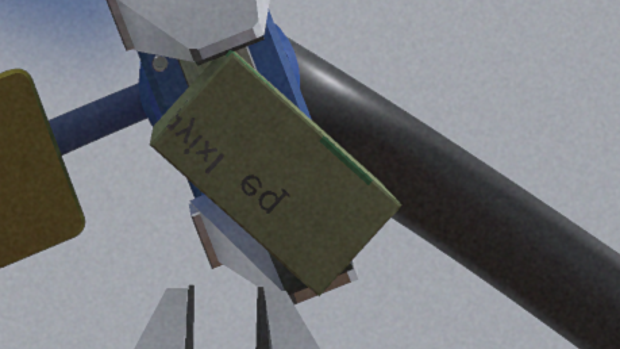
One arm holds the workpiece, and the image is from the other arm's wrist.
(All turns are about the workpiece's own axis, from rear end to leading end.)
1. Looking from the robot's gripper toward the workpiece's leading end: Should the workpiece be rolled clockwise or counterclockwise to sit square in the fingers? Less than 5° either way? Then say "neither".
counterclockwise
